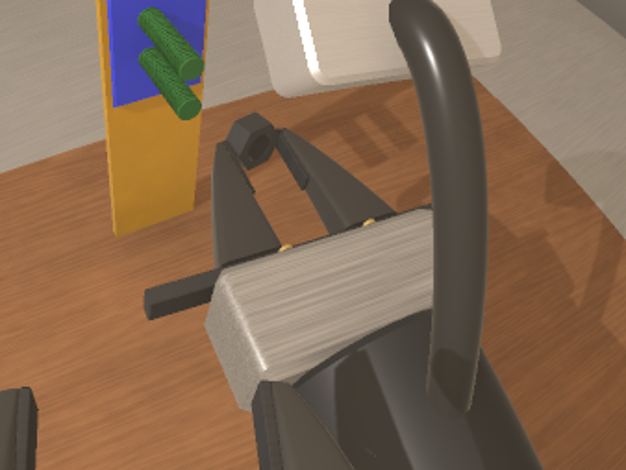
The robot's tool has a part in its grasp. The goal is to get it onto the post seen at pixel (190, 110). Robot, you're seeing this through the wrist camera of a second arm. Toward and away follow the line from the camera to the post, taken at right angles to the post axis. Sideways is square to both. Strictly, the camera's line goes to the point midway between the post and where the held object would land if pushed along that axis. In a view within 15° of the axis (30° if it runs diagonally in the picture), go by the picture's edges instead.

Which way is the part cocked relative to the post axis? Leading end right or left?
left
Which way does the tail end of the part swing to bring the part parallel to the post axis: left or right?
left
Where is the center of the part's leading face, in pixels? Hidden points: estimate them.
(243, 134)
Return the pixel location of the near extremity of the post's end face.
(184, 103)
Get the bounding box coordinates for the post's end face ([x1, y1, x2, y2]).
[177, 99, 202, 120]
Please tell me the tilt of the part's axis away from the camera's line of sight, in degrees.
54 degrees
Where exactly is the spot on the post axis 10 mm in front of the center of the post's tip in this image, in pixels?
(201, 125)
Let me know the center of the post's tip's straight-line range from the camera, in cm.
25.8 cm
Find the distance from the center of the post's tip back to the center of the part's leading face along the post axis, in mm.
22.2 mm
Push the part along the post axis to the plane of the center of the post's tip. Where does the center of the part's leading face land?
(217, 102)
